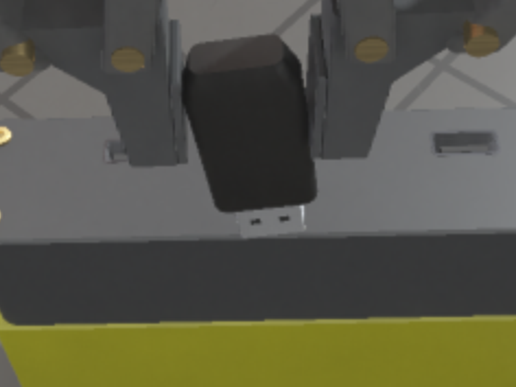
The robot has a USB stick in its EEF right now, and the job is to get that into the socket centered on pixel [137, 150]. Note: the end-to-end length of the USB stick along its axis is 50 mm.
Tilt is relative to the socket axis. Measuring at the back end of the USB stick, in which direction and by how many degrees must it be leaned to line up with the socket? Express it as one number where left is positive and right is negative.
-7°
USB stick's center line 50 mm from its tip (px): (235, 54)
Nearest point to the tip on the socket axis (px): (135, 140)
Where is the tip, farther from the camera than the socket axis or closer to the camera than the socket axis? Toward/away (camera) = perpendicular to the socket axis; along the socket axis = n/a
Closer
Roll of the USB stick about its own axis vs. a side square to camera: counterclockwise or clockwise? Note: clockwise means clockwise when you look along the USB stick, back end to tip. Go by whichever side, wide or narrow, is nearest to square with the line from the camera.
Clockwise
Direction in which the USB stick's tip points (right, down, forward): [0.15, 0.50, 0.85]
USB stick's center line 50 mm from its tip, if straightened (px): (277, 40)
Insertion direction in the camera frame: [0.02, 0.54, 0.84]
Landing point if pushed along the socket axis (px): (272, 235)
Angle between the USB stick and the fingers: 8°
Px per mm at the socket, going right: 4.9
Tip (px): (272, 225)
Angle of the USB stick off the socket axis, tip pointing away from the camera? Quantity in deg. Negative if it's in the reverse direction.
2
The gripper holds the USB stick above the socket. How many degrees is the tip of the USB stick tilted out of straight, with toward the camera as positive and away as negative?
-2°
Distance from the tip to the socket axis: 0.0342 m
